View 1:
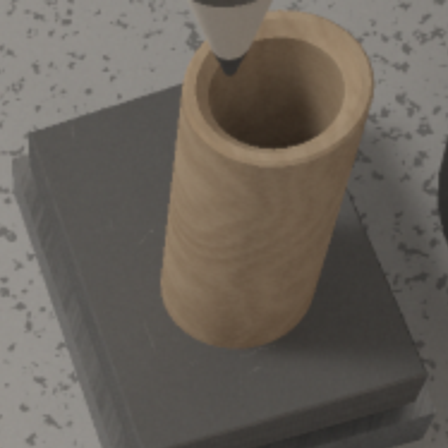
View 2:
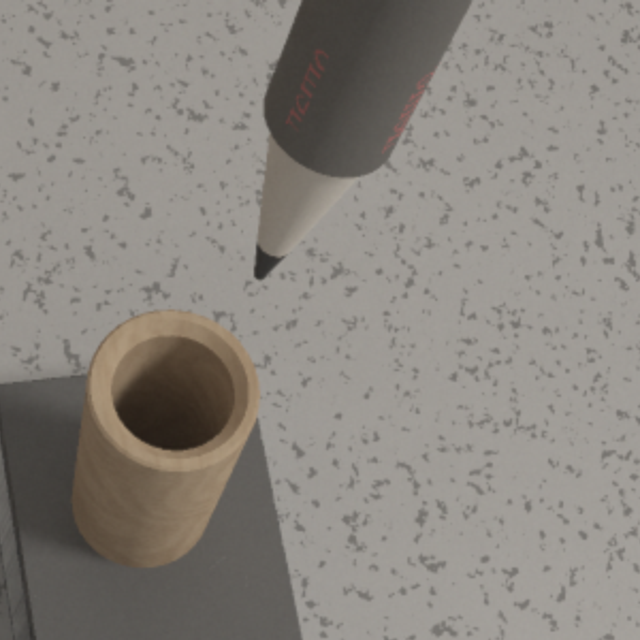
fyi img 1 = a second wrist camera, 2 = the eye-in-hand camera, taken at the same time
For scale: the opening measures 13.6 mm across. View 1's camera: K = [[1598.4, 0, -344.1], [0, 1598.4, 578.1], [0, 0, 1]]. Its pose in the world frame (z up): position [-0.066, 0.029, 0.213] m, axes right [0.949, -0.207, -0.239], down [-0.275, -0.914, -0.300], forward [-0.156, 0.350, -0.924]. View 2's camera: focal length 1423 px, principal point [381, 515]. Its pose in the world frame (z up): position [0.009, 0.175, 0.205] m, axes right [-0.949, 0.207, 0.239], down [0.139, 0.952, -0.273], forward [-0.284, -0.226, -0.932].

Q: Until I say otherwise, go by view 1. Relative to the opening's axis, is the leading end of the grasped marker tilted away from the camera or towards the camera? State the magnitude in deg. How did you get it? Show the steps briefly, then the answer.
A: If it were straight, the grasped marker would be seen about 34° from end-on
It's seen about 25° from end-on
Its rear end leans 34 - 25 = 9° towards the camera, so its leading end points away from the camera
So: Away, 9°
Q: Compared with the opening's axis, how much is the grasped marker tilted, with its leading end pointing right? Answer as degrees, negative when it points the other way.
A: 3
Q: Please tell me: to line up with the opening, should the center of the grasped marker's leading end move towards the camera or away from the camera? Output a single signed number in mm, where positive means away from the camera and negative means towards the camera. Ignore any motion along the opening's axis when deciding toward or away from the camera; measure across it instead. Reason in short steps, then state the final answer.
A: View 1: leading end at [230, 70], opening at [277, 85]
View 2: leading end at [259, 275], opening at [174, 388]
Let g be the gap along the axis, d the offset away from view 1's camera, and s the offset to the right in view 1
s ≈ -4.7 mm
In view 1 it looks 1.0 mm out along the axis: 0.56 g + 0.83 d + 0.02 s = 1.0
In view 2 it looks 13.5 mm out along the axis: 0.37 g - 0.93 d + 0.03 s = 13.5
Solving: g = 14.9 mm, d = -8.7 mm
So: 8.7
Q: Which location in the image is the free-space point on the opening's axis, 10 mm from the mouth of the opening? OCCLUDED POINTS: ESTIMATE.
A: [289, 26]
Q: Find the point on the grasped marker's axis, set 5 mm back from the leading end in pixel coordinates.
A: [230, 46]
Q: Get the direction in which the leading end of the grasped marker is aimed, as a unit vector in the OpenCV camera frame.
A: [0.33, 0.14, 0.93]
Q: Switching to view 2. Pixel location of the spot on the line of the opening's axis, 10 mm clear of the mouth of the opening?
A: [184, 353]
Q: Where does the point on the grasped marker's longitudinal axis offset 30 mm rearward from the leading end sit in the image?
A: [348, 79]
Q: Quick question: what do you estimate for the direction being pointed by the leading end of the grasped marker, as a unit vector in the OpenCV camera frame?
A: [-0.33, 0.41, 0.85]
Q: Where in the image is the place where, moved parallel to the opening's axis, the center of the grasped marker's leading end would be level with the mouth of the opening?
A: [238, 332]
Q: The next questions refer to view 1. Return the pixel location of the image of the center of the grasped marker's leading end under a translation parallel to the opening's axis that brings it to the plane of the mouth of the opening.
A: [217, 154]
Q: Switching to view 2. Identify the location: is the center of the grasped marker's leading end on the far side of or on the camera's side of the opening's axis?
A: Far side
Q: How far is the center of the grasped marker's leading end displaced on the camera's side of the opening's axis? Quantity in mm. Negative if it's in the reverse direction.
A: -8.8
